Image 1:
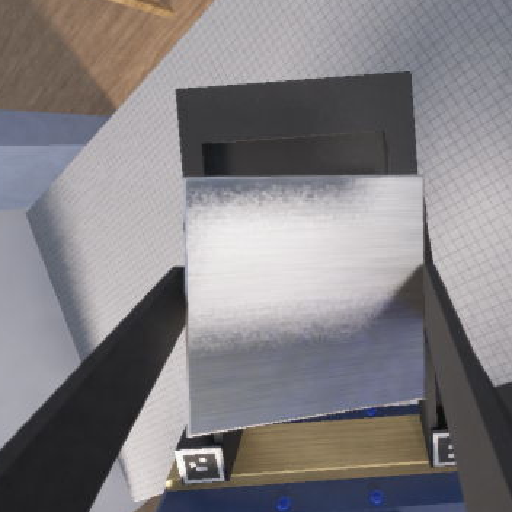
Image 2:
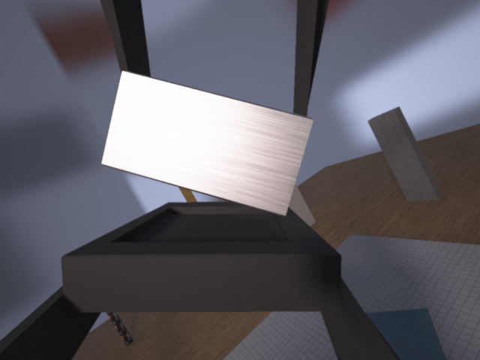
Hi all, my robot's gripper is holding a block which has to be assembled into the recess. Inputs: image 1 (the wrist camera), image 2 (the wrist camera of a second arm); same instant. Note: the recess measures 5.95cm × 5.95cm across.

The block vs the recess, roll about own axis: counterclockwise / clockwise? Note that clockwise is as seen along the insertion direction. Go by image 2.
Clockwise

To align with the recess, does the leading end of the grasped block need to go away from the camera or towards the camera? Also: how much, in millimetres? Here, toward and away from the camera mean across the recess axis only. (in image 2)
Away, 9.3 mm

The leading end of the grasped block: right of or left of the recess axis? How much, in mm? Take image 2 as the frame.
Left, 1.4 mm

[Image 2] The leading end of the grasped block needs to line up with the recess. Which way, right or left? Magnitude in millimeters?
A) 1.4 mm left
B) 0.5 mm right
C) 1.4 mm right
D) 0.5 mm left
C

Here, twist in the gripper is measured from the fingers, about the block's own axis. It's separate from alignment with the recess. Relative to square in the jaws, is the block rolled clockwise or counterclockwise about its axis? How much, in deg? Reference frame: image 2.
0 deg

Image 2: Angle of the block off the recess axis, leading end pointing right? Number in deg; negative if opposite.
-16

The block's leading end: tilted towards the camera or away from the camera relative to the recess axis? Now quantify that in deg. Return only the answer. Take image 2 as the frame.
Away, 2 deg

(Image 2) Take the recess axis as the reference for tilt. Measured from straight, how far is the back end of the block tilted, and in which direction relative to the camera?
2°, toward the camera
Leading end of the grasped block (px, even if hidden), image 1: (296, 270)
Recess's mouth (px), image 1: (301, 229)
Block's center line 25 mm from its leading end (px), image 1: (312, 294)
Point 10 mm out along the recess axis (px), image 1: (297, 234)
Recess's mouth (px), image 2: (214, 218)
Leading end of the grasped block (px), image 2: (210, 184)
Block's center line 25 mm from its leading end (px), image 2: (226, 122)
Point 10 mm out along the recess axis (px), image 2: (214, 196)
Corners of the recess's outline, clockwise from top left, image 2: (109, 242), (170, 207), (272, 206), (297, 241)
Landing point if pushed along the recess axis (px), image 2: (211, 224)
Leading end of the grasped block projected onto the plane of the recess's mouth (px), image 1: (302, 258)
